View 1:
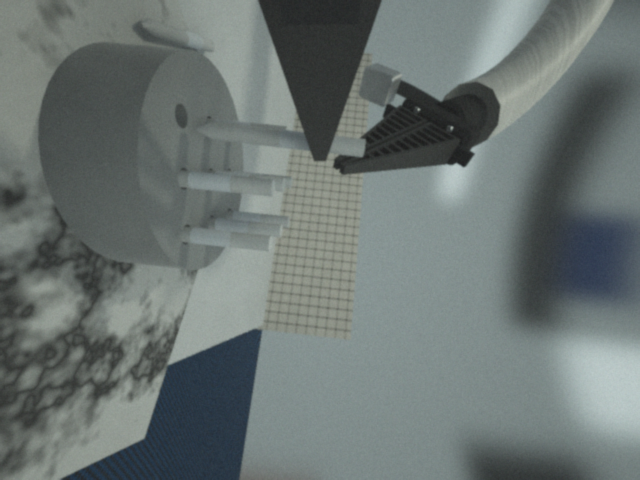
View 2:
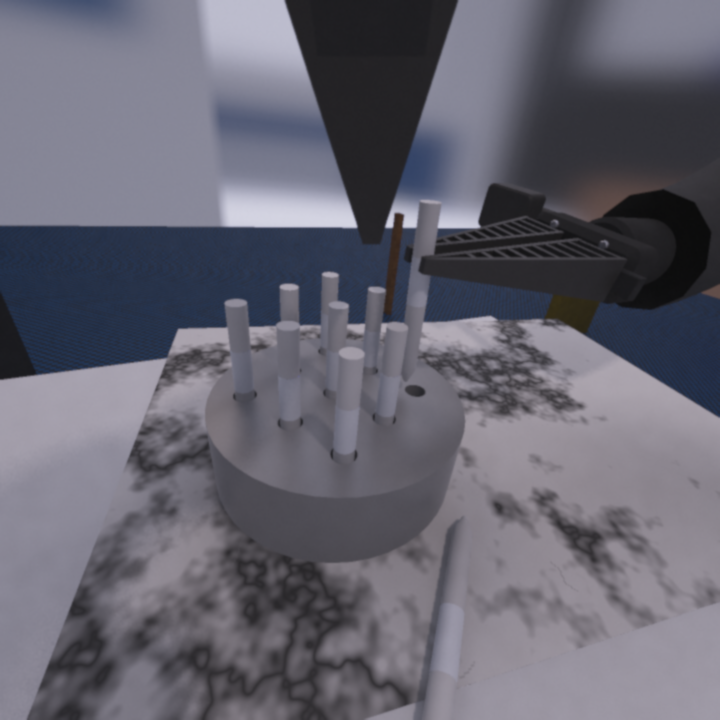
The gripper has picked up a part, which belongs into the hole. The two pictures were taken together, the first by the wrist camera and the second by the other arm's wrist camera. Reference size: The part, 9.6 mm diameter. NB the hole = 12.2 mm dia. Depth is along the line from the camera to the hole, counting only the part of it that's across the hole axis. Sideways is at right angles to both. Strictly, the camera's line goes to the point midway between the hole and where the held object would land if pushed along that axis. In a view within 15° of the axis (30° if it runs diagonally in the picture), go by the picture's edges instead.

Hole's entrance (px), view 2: [415, 390]
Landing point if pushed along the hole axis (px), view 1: [186, 127]
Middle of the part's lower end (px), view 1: [197, 129]
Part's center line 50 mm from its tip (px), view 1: [286, 139]
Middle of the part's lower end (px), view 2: [405, 380]
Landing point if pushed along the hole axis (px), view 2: [403, 390]
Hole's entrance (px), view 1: [181, 116]
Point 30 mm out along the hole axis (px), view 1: [236, 121]
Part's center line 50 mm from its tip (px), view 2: [417, 297]
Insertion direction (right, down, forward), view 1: [-0.99, -0.11, 0.02]

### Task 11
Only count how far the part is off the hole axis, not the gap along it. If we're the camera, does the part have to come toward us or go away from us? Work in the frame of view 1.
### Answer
toward us

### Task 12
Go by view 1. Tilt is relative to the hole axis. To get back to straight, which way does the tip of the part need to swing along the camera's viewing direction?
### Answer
Away from the camera

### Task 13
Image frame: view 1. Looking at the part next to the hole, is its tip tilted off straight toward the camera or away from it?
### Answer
Its tip is tilted off toward the camera.
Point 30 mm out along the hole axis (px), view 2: [423, 344]

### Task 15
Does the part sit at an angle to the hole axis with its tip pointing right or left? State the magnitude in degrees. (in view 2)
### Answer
Right, 1.4°
